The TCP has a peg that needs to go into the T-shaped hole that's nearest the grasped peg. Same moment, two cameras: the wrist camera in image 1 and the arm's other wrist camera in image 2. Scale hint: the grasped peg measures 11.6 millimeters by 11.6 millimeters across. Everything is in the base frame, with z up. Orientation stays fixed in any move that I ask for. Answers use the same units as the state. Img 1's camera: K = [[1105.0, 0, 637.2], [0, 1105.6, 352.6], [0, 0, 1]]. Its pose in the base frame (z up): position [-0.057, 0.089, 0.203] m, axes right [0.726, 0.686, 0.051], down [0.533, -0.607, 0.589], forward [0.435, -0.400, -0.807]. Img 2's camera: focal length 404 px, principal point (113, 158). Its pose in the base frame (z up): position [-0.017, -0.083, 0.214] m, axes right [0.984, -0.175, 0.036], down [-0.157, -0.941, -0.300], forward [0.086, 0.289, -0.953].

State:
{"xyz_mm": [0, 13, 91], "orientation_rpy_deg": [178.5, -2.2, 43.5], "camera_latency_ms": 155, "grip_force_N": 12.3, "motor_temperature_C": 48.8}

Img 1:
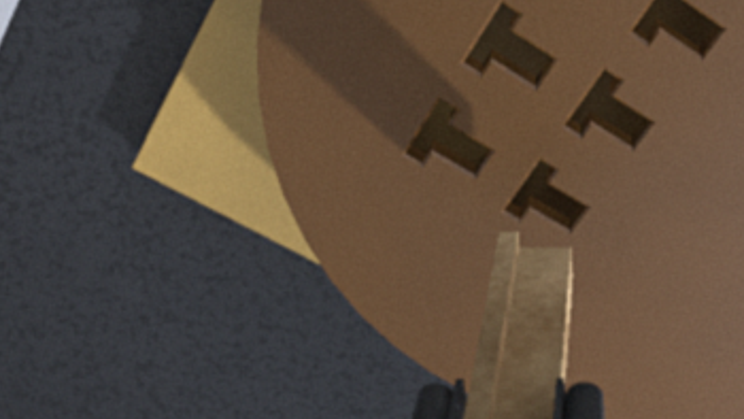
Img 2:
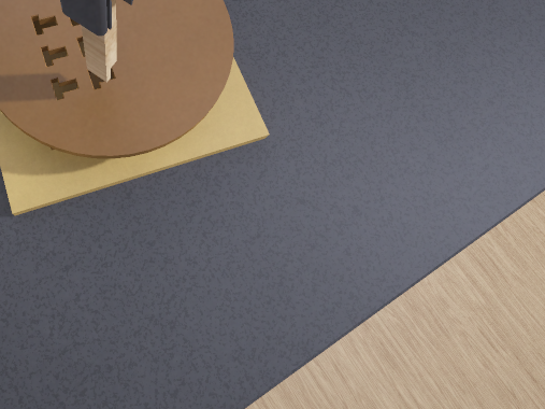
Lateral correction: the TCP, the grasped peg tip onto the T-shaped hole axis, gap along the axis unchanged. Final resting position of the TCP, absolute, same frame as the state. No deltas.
[0, 17, 91]

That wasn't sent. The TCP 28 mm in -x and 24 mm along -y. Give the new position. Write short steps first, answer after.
Now at [0, 13, 91]
Move by [-28, -24, 0]
x: 0 - 28 = -28
y: 13 - 24 = -11
z: 91 + 0 = 91
Answer: [-28, -11, 91]
